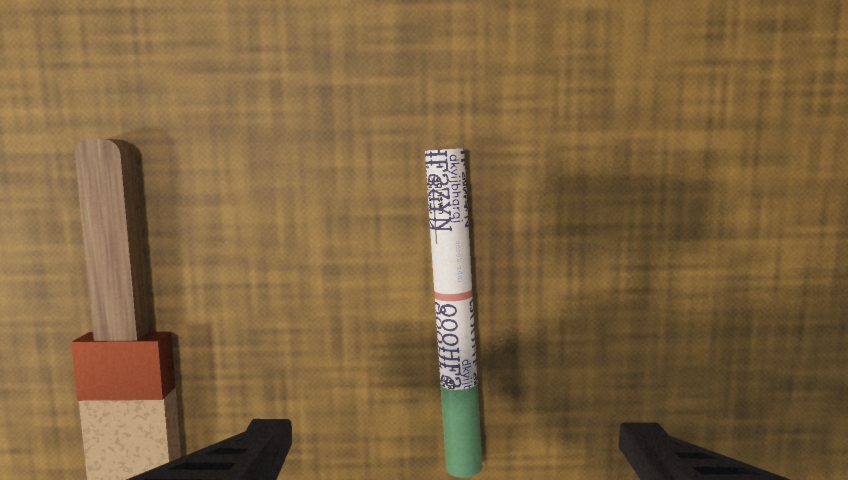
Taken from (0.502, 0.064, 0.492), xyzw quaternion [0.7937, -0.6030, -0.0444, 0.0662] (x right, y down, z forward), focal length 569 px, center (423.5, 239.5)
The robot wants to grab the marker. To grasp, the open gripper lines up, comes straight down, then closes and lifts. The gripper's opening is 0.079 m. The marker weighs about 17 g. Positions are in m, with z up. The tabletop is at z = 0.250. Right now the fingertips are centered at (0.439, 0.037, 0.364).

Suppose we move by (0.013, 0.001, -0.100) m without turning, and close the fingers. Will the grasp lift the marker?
No

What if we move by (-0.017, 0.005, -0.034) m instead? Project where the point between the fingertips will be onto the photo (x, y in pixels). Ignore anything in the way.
(418, 424)

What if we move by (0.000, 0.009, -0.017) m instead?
(419, 393)

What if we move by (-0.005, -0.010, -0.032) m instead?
(476, 405)

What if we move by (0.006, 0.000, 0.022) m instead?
(471, 457)

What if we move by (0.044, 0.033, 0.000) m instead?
(371, 223)

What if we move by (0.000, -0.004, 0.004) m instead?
(474, 446)

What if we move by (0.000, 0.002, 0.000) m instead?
(448, 431)

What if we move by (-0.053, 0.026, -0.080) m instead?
(341, 437)
